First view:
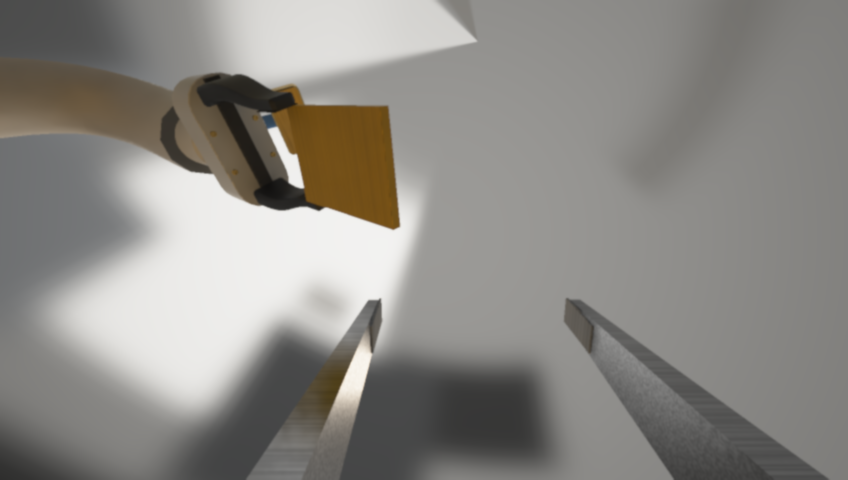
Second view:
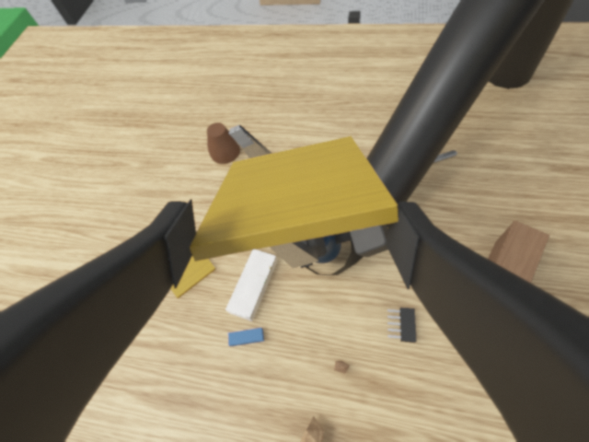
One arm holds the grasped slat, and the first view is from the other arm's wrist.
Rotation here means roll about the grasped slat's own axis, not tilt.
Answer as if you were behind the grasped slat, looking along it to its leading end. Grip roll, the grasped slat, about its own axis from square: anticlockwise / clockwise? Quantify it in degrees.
13° anticlockwise
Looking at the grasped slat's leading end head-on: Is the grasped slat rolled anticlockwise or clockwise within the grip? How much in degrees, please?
13° clockwise
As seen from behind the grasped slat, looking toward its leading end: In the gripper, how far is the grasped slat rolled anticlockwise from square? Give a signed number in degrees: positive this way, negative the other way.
13
